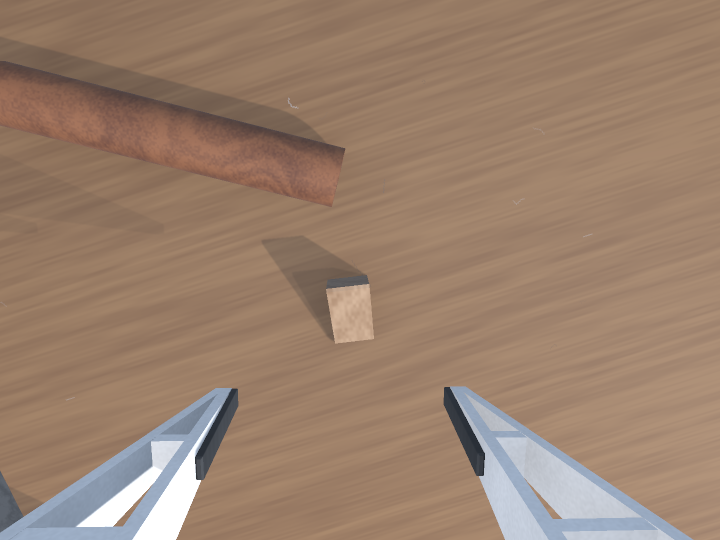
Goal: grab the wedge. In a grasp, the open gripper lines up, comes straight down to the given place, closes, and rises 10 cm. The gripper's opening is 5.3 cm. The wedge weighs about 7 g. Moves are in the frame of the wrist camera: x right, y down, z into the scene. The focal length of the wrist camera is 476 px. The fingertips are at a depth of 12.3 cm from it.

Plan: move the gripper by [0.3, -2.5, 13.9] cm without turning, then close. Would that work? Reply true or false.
true

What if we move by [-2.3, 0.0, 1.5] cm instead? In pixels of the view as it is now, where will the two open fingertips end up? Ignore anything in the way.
[173, 382] and [356, 381]

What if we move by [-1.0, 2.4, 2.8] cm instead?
[230, 448] and [397, 446]
